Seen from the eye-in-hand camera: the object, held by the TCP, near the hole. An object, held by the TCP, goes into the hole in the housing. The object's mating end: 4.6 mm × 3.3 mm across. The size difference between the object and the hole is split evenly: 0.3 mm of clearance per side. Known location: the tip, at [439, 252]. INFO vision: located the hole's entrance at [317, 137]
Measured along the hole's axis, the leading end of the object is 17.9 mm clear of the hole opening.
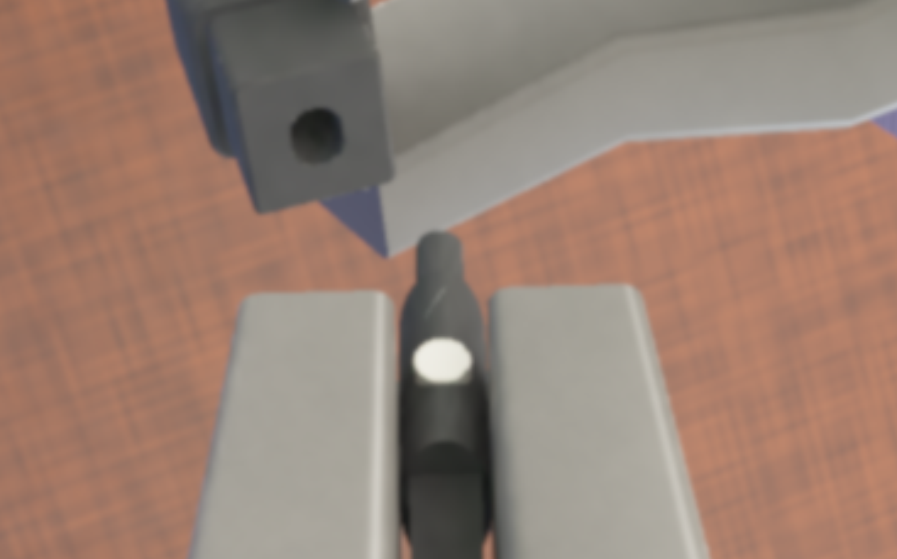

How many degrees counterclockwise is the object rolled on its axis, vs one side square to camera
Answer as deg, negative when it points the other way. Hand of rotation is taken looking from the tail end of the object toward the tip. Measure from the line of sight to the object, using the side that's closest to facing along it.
0
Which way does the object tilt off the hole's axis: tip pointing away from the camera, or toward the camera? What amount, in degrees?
Toward, 2°
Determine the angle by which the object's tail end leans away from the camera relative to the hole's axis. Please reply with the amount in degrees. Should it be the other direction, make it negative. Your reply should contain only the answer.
2
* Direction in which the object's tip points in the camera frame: [-0.04, -0.77, 0.64]
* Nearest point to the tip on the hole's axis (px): [380, 289]
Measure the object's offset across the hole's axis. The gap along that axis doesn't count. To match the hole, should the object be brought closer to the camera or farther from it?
Farther
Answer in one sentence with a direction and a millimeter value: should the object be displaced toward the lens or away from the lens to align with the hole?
It should be displaced 1 mm away from the lens.
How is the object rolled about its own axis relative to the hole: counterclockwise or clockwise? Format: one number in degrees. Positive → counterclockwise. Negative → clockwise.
-3
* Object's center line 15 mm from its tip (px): [443, 422]
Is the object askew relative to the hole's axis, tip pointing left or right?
Right
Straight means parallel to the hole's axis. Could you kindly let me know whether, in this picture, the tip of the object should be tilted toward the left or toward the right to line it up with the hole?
The tip should be tilted toward the left.
